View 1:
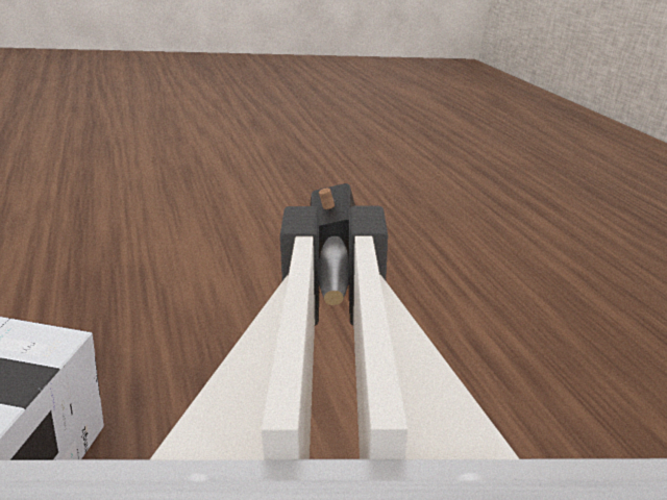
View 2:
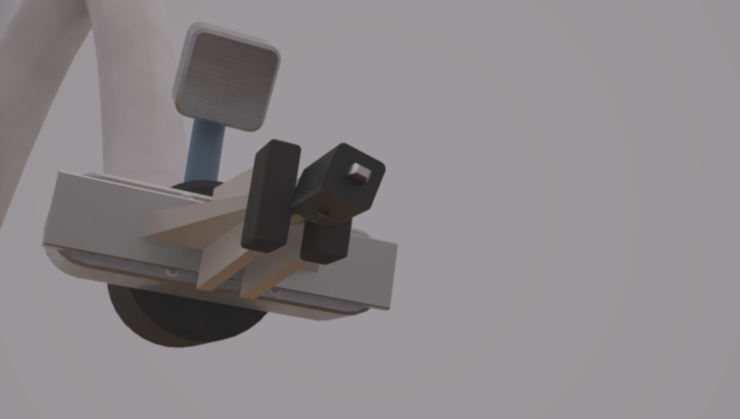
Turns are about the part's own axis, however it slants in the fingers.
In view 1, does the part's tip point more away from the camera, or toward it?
away
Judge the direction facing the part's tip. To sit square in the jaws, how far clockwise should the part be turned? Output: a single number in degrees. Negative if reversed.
-14
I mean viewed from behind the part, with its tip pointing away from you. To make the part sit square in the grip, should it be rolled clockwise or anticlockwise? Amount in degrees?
14 degrees clockwise
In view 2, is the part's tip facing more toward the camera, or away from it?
toward
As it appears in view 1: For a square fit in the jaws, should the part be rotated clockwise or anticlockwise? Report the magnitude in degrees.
14 degrees clockwise
